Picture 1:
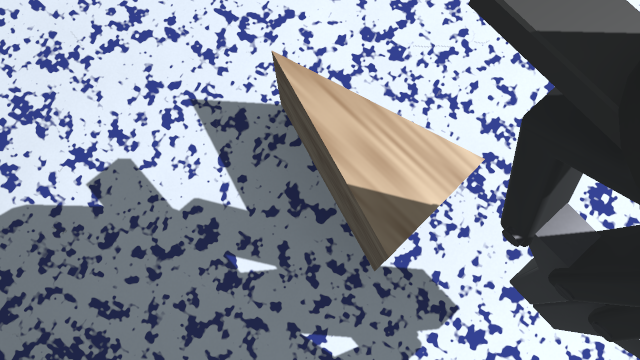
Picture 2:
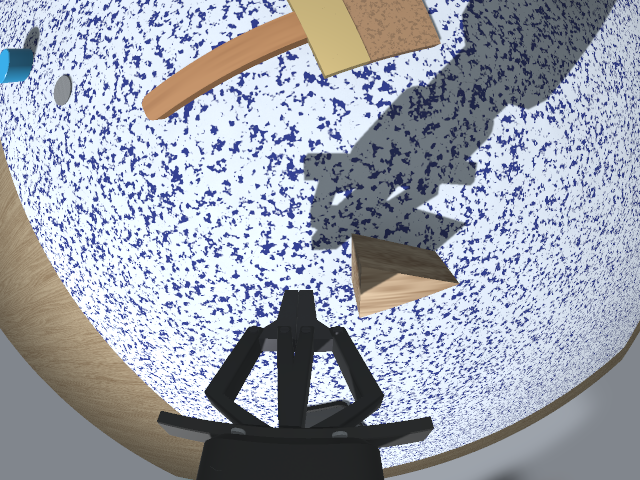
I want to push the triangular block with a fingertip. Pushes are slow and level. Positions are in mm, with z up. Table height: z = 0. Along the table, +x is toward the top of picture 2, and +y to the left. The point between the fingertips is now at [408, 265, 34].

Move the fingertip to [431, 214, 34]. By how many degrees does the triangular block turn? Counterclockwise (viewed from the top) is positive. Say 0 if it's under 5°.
-31
